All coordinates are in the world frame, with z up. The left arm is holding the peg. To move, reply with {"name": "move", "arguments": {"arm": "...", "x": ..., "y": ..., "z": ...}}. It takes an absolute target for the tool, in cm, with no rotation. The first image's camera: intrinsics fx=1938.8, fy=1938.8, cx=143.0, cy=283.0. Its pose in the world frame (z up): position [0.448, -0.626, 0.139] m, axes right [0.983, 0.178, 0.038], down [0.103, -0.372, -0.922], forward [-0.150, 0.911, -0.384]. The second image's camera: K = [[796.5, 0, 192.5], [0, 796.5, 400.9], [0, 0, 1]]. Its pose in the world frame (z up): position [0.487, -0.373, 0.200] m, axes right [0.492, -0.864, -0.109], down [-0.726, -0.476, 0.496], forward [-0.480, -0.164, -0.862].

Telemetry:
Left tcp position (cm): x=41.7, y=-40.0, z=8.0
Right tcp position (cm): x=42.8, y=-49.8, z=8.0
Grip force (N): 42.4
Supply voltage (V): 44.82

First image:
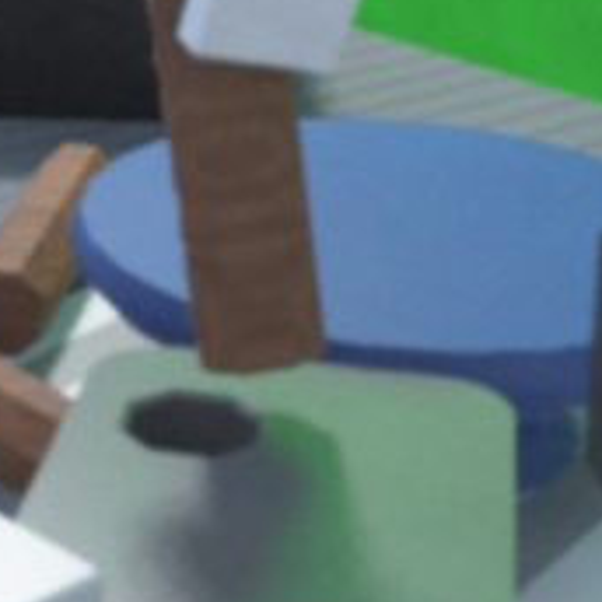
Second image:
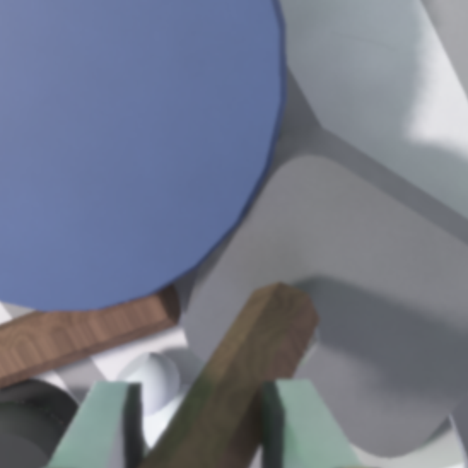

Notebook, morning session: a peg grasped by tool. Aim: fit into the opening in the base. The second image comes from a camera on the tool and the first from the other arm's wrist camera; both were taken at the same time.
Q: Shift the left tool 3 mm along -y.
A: {"name": "move", "arguments": {"arm": "left", "x": 41.7, "y": -40.3, "z": 8.0}}
